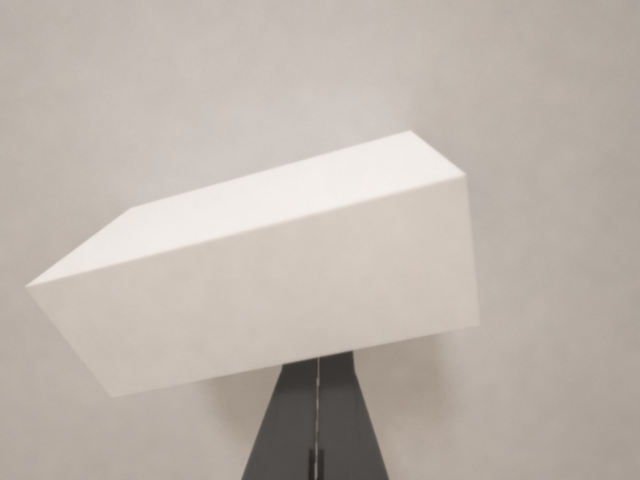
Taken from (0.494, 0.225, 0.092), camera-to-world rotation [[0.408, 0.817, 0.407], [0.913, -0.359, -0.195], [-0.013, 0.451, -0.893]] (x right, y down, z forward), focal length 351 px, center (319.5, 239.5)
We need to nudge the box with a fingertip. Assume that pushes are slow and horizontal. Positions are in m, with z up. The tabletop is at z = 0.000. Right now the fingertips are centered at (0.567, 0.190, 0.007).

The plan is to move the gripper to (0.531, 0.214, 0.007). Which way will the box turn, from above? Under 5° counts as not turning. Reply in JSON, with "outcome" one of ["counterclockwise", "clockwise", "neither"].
{"outcome": "counterclockwise"}

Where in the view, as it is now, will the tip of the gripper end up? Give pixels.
(342, 223)

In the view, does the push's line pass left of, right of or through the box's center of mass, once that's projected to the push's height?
Right of it
